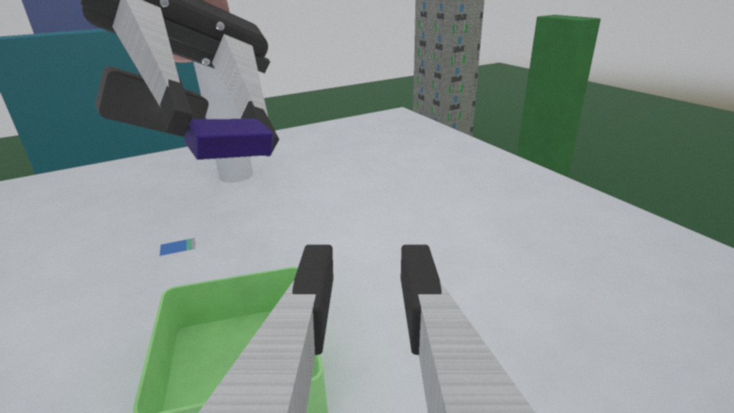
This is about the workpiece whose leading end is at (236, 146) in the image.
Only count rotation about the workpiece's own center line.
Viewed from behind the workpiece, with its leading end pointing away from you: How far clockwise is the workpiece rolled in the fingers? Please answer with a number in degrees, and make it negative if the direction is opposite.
17
